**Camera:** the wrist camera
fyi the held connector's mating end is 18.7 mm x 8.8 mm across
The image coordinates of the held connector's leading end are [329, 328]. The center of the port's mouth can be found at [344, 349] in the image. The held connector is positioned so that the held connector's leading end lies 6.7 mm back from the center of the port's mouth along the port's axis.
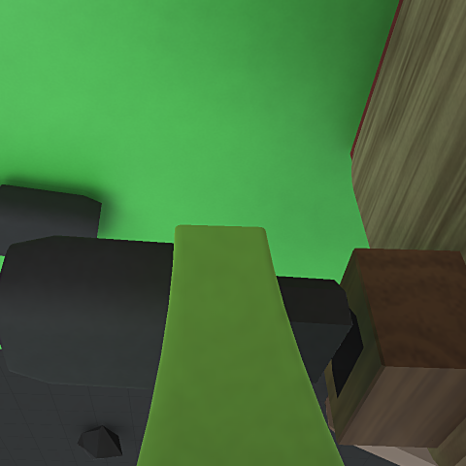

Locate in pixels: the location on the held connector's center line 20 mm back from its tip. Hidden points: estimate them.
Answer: [196, 320]
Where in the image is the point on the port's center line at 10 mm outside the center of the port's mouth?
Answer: [287, 347]
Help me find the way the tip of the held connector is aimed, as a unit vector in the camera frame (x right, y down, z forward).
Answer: [1.00, 0.07, 0.03]
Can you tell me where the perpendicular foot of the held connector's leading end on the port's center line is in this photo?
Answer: [305, 348]
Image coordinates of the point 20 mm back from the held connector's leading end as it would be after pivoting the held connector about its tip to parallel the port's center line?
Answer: [195, 324]
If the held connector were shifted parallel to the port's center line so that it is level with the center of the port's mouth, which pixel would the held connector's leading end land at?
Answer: [374, 330]
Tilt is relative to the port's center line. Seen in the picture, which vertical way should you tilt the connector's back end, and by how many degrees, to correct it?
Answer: Down, 2°
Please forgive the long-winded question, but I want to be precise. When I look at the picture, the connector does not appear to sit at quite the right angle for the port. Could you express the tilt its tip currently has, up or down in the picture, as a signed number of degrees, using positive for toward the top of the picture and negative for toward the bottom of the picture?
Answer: -2°
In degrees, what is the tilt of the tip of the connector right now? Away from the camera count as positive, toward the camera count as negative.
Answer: +3°
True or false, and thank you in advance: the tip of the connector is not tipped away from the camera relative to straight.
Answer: False
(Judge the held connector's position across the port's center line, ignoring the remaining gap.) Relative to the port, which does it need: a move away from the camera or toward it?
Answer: away
